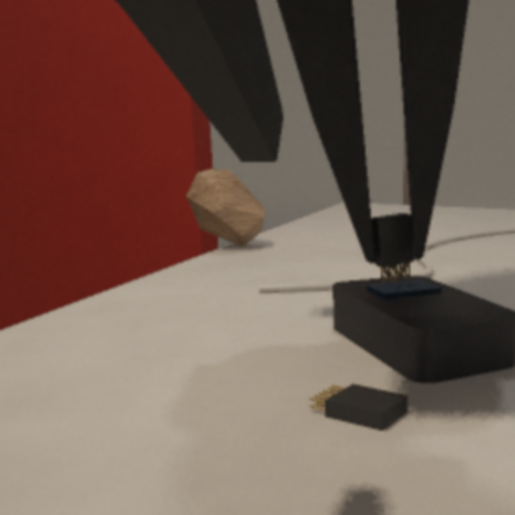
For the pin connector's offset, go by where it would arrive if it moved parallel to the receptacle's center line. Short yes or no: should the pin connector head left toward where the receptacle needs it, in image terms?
No
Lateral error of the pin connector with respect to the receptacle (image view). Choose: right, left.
Left
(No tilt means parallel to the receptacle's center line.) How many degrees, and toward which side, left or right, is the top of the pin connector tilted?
5 degrees, left
